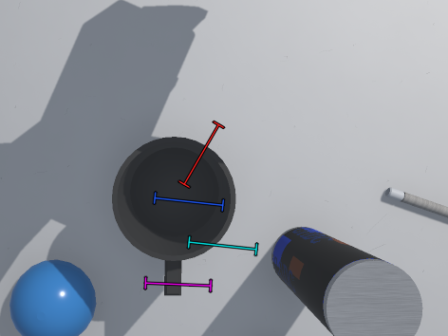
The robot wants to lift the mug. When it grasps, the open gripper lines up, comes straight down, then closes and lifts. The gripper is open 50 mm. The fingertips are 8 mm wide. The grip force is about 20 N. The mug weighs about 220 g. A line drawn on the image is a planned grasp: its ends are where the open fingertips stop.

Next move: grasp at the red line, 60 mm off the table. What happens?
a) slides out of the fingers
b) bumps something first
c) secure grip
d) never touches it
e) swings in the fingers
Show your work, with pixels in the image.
Open fingertips: [184, 184] and [218, 124]
Way in: clear.
The fingers overlap it by 23 mm from their tips.
Width at the pads: 3 mm
Once gripped, the pads press on it head-on.
Weight: about 220 g
Center of mass: [174, 201], 45 mm horizontally from the middle of where it's gripped
The pads can hold that.
Answer: c
